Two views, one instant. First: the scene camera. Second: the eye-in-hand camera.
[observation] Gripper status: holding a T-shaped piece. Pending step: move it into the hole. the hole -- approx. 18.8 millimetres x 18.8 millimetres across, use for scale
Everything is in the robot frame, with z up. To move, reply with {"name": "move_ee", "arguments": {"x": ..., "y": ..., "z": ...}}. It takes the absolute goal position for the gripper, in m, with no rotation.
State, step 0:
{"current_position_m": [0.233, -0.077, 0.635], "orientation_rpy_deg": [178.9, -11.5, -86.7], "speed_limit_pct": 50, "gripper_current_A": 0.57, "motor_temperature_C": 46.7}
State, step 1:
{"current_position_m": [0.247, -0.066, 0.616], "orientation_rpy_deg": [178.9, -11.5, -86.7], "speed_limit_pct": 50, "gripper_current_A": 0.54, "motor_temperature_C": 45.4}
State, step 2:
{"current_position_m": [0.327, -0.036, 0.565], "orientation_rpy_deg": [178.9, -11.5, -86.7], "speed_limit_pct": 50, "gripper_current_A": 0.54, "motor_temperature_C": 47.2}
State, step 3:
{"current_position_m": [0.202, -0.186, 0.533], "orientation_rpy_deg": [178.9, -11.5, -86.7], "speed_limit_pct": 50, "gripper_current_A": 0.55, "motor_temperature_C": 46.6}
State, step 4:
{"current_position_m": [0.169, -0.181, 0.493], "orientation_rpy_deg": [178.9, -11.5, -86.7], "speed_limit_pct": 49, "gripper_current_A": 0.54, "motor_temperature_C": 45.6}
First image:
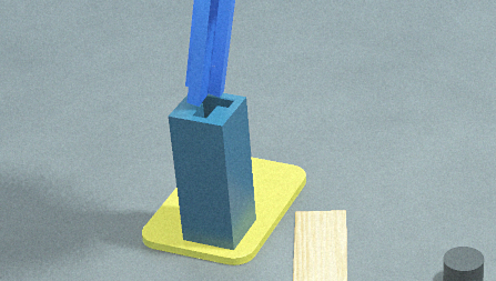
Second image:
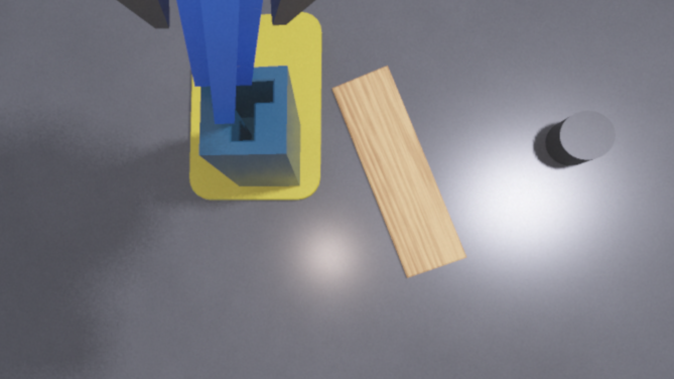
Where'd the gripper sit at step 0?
[0.233, -0.077, 0.635]
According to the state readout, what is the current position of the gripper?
[0.169, -0.181, 0.493]
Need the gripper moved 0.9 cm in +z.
{"name": "move_ee", "arguments": {"x": 0.169, "y": -0.181, "z": 0.502}}
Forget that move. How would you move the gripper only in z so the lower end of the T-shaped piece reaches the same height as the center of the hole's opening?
{"name": "move_ee", "arguments": {"x": 0.169, "y": -0.181, "z": 0.490}}
